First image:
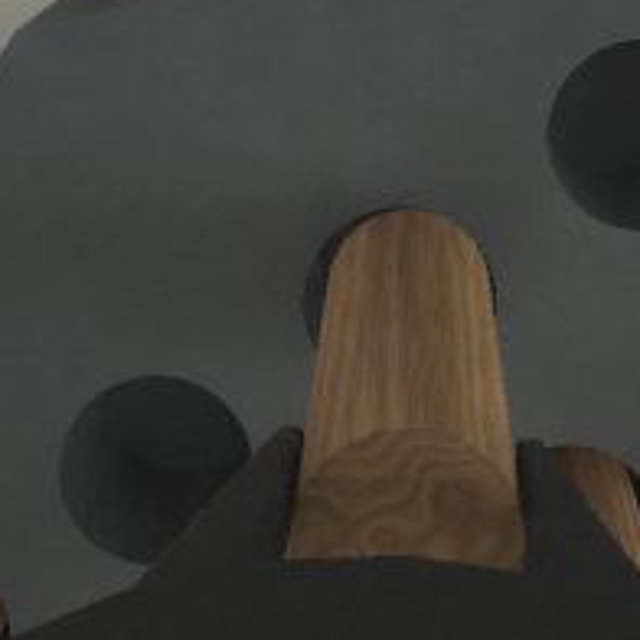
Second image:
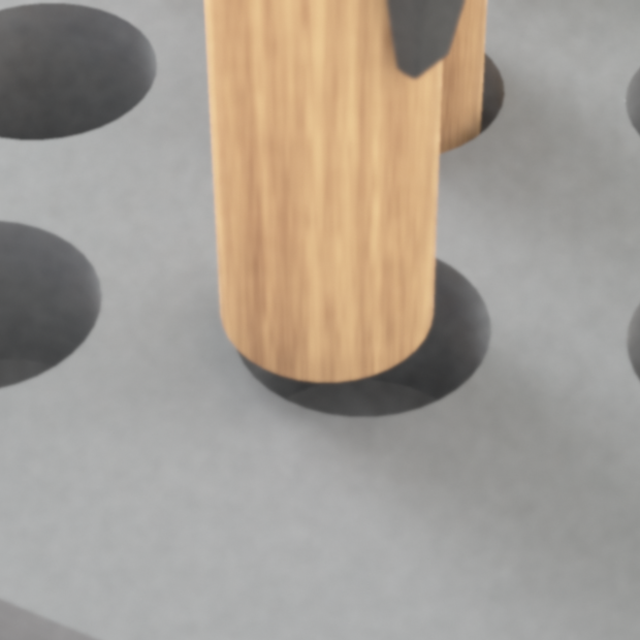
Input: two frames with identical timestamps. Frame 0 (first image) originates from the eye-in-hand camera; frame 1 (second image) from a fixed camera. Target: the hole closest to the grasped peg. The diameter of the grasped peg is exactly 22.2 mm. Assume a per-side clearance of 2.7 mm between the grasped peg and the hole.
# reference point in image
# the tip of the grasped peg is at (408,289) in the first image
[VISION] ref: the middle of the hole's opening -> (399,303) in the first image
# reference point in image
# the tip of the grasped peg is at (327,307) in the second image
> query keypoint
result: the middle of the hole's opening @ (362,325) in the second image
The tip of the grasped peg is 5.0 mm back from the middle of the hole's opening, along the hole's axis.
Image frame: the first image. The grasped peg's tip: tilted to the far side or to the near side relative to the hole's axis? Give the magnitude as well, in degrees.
0 degrees
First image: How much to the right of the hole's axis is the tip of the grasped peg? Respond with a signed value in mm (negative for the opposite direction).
1.2
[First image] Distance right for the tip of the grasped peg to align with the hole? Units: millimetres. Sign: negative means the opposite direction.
-1.2
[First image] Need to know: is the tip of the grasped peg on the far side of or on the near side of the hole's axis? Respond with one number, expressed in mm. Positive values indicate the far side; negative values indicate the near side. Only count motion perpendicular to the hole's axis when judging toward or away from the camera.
-4.4
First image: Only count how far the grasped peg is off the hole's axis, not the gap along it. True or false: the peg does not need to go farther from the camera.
False
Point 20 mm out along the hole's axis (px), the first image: (398,379)
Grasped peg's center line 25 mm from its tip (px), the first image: (408,389)
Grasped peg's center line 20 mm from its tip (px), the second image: (325,157)
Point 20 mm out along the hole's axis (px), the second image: (363,180)
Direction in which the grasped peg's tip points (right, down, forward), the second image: [-0.02, 0.71, 0.70]
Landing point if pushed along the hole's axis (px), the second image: (327,342)
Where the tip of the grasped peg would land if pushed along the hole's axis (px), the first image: (408,272)
